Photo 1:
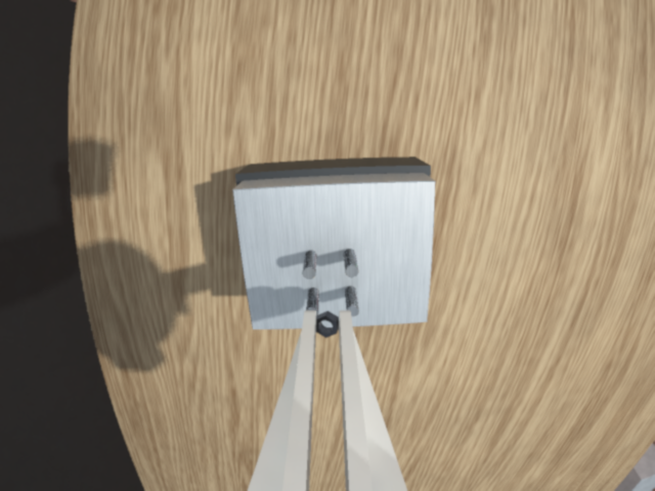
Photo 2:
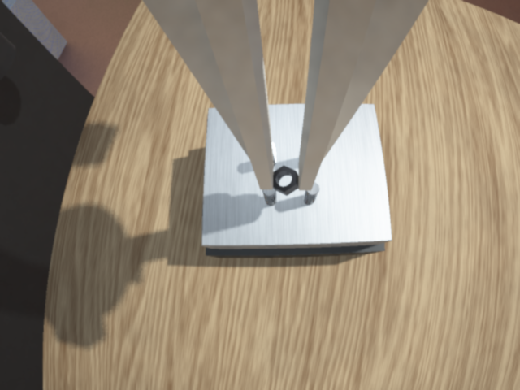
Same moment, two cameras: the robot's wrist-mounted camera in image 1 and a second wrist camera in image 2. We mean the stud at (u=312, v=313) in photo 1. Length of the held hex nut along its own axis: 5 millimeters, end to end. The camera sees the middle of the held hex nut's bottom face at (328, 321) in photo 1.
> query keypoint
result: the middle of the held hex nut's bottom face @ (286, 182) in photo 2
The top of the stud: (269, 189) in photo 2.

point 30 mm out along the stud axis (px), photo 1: (309, 352)
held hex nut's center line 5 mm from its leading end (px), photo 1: (325, 327)
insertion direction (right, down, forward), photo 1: [0.00, -0.35, 0.94]
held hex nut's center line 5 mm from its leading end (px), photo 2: (283, 178)
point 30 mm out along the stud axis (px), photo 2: (264, 165)
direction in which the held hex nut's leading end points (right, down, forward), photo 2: [0.31, 0.28, 0.91]
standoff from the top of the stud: 8 mm
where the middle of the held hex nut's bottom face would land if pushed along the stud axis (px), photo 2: (286, 188)
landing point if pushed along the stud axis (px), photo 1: (328, 312)
